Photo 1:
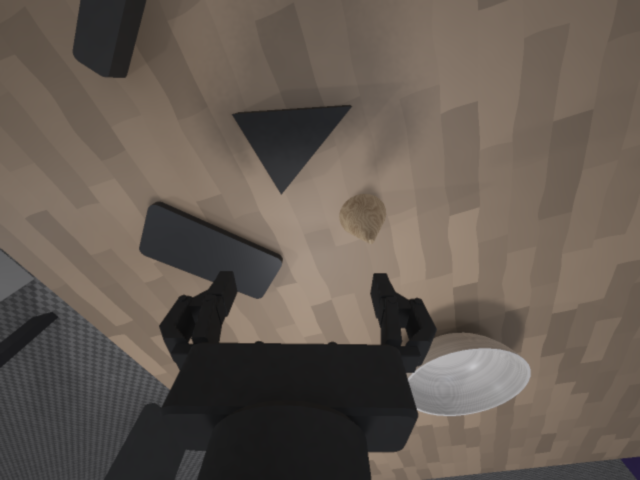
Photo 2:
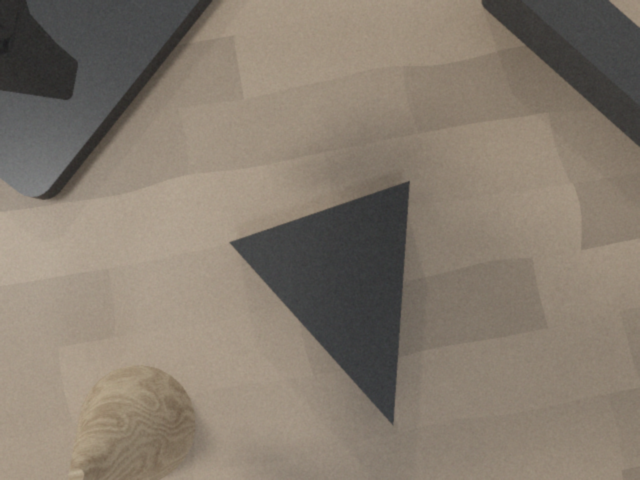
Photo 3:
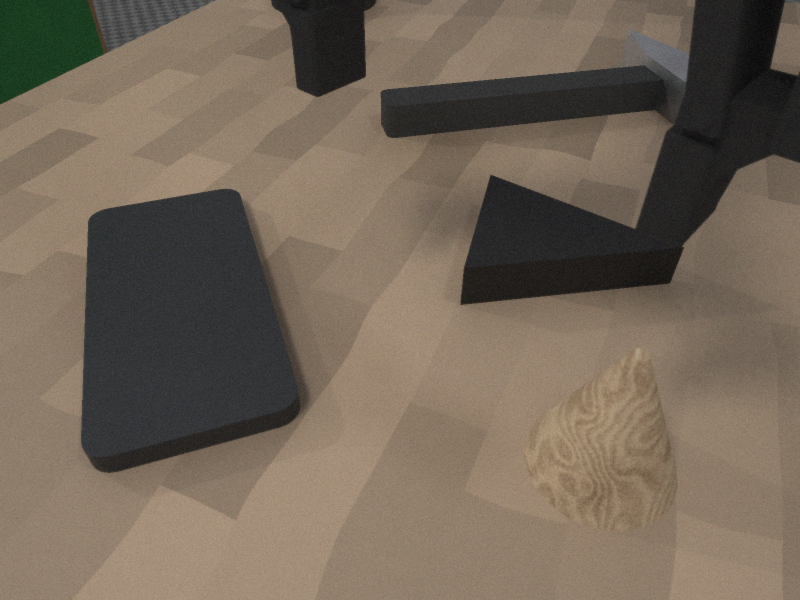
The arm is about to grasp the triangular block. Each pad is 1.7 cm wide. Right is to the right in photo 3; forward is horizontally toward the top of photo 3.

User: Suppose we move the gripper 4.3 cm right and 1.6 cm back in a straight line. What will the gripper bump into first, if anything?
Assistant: Nothing
